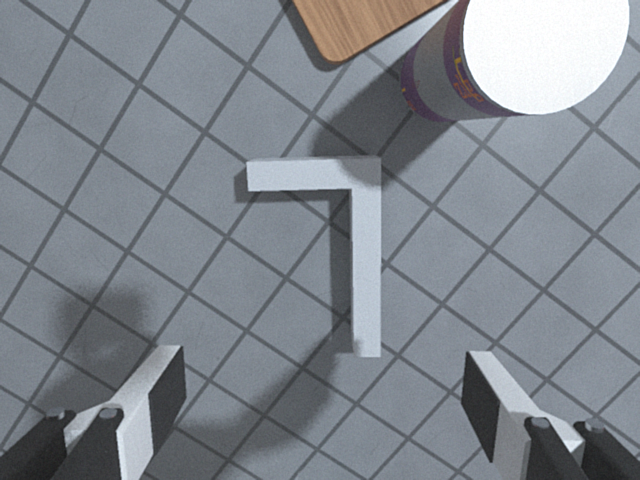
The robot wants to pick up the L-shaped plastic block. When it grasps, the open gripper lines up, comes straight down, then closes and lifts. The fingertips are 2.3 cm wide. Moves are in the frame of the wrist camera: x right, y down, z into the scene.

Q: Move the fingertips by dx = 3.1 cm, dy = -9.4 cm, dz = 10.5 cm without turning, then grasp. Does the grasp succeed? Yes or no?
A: No

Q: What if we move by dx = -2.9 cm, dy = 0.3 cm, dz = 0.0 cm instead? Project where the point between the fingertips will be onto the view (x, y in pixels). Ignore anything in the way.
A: (250, 382)

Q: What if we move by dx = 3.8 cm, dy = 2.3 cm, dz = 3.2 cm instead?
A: (404, 404)
